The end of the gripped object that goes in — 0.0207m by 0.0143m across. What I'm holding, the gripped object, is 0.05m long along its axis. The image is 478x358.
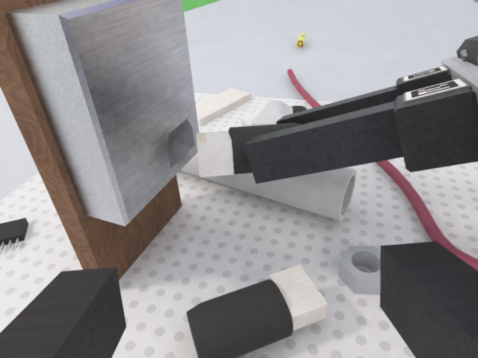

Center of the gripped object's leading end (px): (197, 153)
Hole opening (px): (180, 141)
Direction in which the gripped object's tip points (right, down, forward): [-0.99, 0.08, -0.10]
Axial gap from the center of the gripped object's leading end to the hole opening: 7.9 mm
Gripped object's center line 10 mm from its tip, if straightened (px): (218, 156)
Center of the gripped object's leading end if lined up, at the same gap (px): (196, 144)
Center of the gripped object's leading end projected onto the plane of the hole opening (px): (182, 150)
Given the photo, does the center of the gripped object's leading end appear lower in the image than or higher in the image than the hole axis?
Lower
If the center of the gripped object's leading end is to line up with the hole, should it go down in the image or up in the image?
Up
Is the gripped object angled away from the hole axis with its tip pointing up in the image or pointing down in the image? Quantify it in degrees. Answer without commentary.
14° down
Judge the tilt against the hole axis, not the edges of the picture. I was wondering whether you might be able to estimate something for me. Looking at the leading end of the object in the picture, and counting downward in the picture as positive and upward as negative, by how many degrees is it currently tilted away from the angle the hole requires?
+14°
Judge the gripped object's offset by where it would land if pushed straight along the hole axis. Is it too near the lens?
No
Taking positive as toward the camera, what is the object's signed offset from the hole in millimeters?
-2.2 mm
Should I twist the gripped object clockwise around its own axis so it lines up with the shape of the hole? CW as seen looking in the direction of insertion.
No
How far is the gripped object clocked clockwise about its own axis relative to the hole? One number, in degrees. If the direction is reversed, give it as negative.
12
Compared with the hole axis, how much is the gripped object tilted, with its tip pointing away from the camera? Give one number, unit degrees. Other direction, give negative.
-27
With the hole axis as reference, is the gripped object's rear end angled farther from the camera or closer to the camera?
Farther
